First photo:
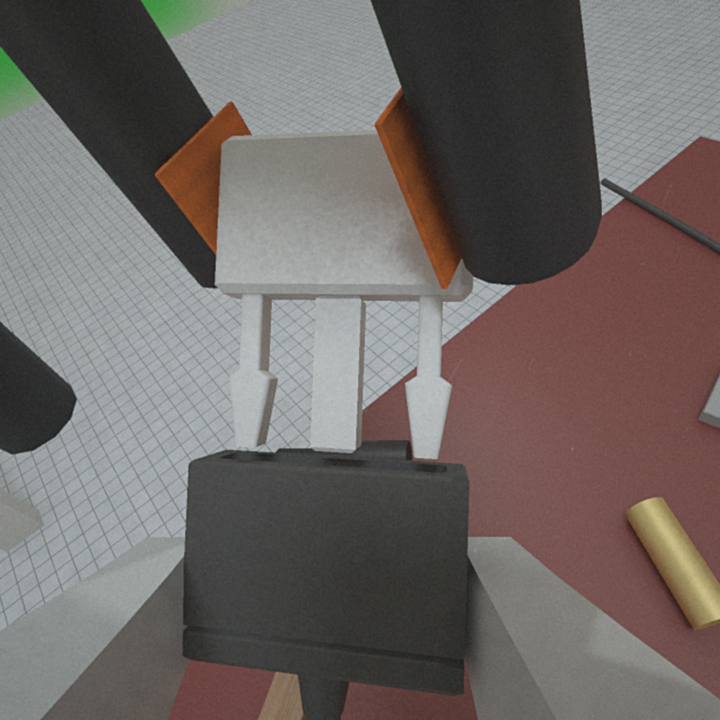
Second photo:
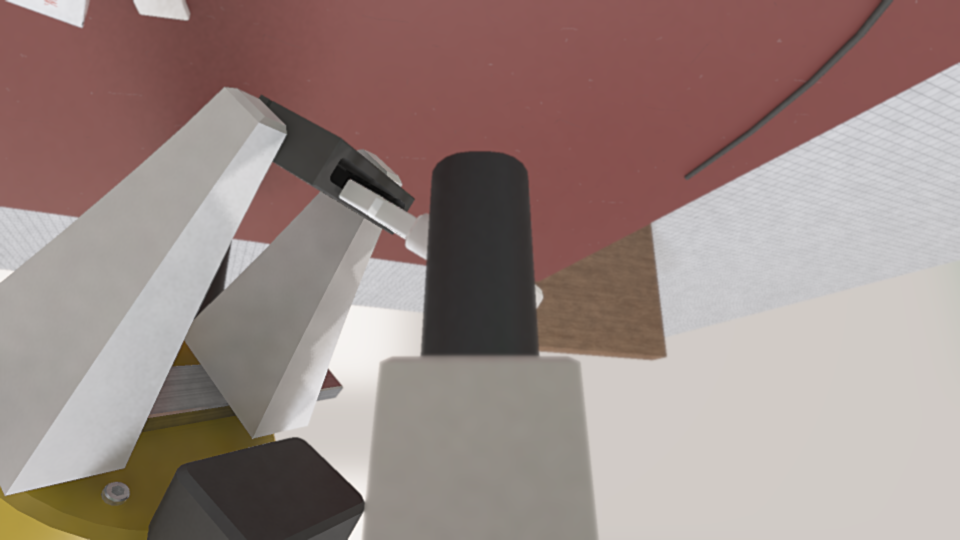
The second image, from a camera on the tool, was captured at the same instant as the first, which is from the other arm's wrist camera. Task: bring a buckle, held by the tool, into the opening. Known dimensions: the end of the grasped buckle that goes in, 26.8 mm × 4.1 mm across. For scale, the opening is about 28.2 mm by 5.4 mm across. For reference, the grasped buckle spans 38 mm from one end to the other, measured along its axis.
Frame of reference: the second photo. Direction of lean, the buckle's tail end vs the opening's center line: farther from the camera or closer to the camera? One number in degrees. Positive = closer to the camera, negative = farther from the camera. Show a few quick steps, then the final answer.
If it were straight, the buckle would be seen about 56° from end-on
It's seen about 56° from end-on
Its tail end leans 56 - 56 = 0°
Final answer: 0

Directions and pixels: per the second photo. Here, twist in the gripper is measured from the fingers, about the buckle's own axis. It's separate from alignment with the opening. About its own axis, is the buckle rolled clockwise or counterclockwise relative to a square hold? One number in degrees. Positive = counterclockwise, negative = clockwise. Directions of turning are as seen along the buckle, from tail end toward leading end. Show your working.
Across its leading end, its midline runs from [369, 216] to [379, 199]
Square in the fingers, that would run from [367, 214] to [380, 202]
So it's rolled about 25° counterclockwise
Final answer: 25

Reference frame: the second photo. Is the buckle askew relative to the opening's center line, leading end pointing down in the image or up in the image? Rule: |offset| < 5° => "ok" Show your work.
Leading end at [374, 208]
10 mm back along its center line: [409, 229]
If it were straight, that would be at [409, 229]
The difference has a component of 0.1 px down in the image
At about 4.89 px/mm, that's 0.1 / 4.89 = 0.0 mm
Its tail end leans asin(0.0 / 10) = 0° that way
Final answer: ok

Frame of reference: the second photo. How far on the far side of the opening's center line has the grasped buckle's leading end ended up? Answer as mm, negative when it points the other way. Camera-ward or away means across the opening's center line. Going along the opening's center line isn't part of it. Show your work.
The second photo: leading end at [374, 208], opening at [371, 193]
The first photo: leading end at [336, 450], opening at [332, 461]
Let g be the gap along the axis, d the offset away from the second photo's camera, and s the offset downward in the second photo
s ≈ 2.4 mm
In the second photo it looks 2.0 mm out along the axis: 0.82 g + 0.58 d - 0.01 s = 2.0
In the first photo it looks 0.4 mm across the axis (right is positive): 0.99 d - 0.17 s = 0.4
Solving: g = 1.9 mm, d = 0.8 mm
Final answer: 0.8

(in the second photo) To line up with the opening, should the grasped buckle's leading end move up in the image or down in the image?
Up

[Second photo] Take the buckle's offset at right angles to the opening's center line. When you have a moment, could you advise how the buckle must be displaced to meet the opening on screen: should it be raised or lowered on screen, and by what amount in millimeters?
Raised, 2.4 mm

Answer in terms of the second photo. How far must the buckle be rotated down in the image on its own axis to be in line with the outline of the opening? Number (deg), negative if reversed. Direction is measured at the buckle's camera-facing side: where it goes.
0
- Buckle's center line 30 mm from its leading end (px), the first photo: [345, 202]
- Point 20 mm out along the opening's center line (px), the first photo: [338, 302]
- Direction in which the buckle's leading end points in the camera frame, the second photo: [-0.80, -0.47, 0.37]
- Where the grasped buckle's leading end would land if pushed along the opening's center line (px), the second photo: [367, 204]
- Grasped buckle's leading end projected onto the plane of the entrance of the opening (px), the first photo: [335, 465]

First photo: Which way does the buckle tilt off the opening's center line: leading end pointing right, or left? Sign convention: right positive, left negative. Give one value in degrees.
0

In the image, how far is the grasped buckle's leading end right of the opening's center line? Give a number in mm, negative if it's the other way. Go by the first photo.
0.4
